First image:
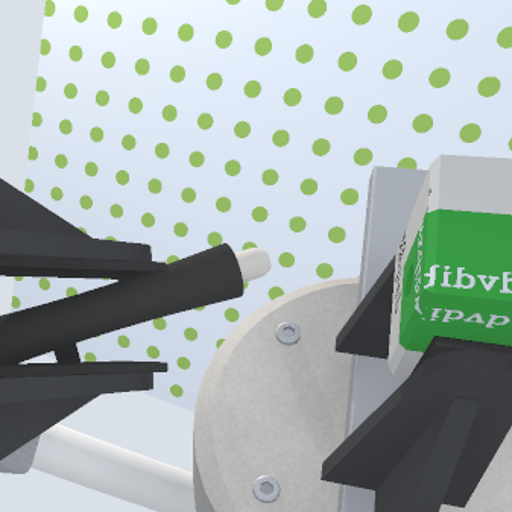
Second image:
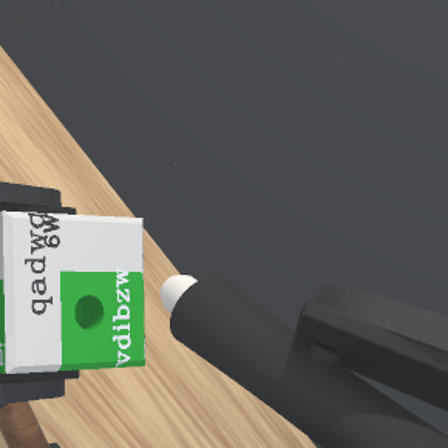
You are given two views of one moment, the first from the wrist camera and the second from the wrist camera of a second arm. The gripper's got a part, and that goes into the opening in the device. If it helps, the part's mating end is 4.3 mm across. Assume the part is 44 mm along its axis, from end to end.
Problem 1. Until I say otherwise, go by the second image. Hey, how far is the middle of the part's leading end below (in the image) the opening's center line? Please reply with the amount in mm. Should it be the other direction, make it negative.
-2.4
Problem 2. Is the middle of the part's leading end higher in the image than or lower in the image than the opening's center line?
Higher
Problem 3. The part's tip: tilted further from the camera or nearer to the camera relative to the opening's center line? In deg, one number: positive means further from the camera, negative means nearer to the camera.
-1
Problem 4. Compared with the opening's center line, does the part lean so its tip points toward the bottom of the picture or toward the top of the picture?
Up
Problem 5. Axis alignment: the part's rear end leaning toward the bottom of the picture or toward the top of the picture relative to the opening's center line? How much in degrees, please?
Down, 30°
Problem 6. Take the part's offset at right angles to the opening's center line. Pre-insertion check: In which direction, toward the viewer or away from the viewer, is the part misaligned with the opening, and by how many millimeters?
Toward the viewer, 1.5 mm
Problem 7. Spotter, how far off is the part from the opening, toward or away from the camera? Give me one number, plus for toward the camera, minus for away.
+1.5 mm
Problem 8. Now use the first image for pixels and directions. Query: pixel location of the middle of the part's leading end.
(266, 259)
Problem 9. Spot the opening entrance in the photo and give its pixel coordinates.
(409, 282)
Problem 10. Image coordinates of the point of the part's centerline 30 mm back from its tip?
(60, 323)
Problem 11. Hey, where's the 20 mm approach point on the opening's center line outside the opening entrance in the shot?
(249, 265)
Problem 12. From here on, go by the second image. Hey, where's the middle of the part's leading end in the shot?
(171, 287)
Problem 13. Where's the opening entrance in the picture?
(89, 312)
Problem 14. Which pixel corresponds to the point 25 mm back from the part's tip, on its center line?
(363, 429)
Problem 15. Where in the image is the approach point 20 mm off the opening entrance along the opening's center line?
(197, 309)
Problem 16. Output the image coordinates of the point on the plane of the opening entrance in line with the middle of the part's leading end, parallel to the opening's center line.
(78, 294)
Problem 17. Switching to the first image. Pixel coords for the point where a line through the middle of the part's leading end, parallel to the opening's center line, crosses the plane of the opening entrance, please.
(407, 274)
